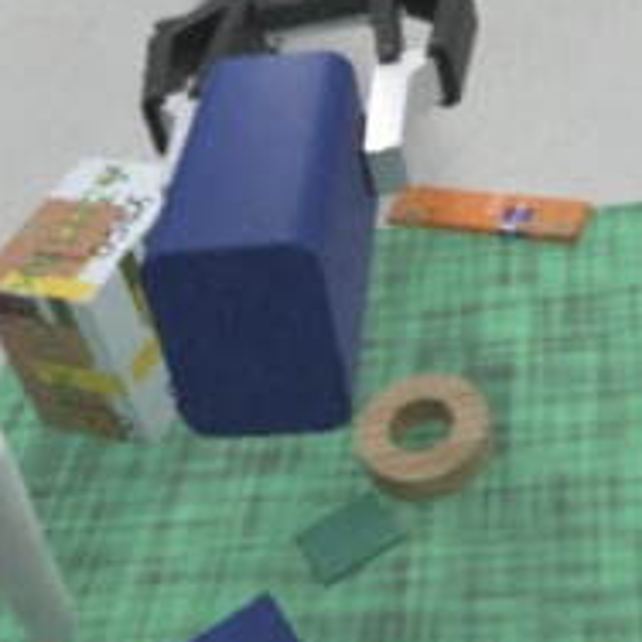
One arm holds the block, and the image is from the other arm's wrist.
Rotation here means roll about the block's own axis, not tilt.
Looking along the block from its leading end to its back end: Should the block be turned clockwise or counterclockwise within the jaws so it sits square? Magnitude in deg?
counterclockwise, 5°
